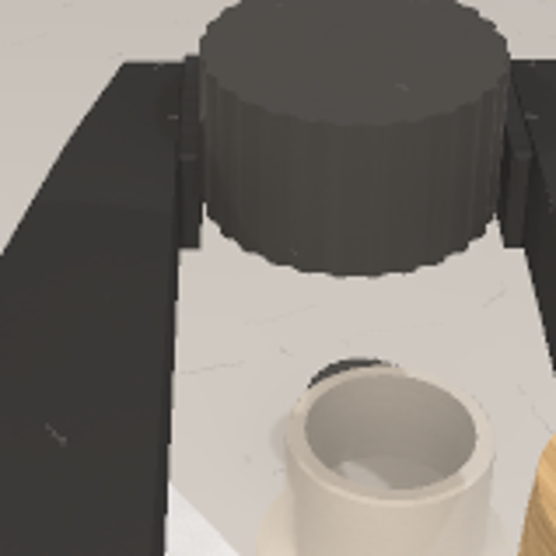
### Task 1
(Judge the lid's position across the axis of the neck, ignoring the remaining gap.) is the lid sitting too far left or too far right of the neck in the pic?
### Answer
too far left
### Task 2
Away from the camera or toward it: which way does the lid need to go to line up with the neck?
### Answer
toward
